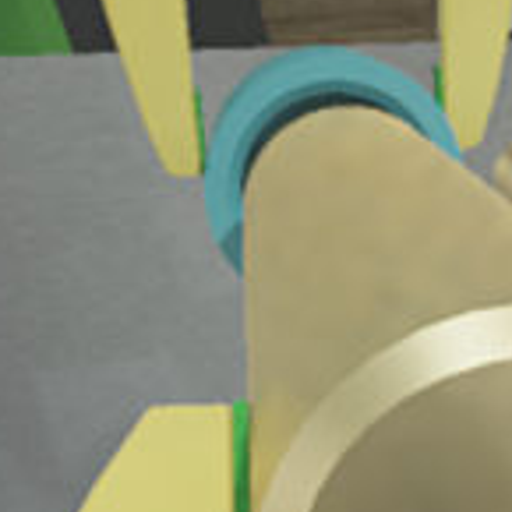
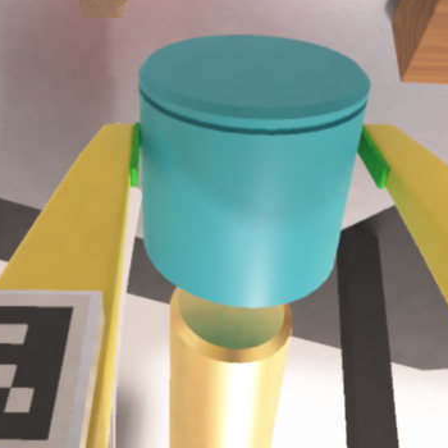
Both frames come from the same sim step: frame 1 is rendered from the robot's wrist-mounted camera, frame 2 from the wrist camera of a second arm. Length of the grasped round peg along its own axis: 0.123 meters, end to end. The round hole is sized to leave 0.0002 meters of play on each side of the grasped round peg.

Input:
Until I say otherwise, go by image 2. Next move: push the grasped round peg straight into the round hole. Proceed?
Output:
Yes. It's lined up and straight, so push it straight in.
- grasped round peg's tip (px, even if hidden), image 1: (344, 209)
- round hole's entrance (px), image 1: (333, 188)
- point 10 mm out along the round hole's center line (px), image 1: (338, 197)
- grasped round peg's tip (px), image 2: (230, 303)
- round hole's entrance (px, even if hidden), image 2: (236, 233)
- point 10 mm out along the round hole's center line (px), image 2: (233, 268)
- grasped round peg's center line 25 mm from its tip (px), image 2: (224, 373)
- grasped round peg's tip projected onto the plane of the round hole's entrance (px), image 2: (236, 233)
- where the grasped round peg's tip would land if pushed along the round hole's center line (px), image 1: (333, 188)

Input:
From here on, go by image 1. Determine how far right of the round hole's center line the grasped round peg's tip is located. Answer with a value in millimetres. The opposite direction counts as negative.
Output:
0.0
